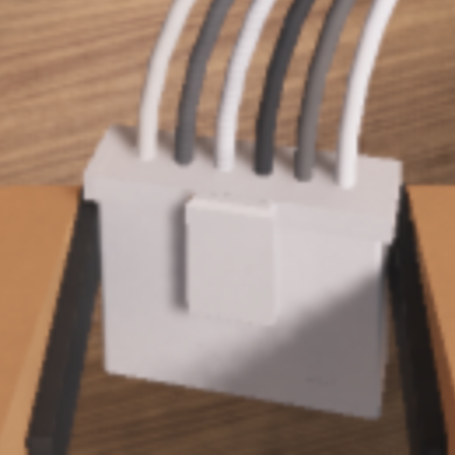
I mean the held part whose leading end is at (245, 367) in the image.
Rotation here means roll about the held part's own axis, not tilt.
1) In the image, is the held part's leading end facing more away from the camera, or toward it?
away

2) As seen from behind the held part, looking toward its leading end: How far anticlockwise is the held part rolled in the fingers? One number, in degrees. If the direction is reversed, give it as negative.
-12
